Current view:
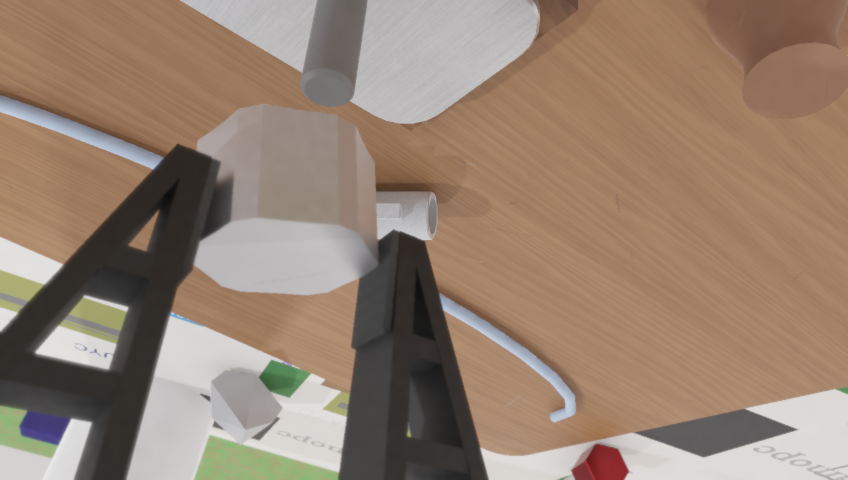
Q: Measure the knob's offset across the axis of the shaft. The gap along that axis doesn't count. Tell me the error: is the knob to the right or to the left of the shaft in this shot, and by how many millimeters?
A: To the left, 4 millimeters

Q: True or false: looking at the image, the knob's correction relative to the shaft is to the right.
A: True

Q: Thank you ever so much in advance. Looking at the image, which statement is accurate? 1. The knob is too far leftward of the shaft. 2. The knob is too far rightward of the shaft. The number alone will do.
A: 1

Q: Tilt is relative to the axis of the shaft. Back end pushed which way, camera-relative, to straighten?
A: Toward the camera.

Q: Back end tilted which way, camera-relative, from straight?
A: Away from the camera.

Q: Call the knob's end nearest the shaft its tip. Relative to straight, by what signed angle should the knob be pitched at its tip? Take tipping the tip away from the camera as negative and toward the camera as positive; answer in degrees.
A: -2°

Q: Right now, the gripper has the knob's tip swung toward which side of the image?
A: Left

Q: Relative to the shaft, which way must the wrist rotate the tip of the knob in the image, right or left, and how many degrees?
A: Right, 8 degrees
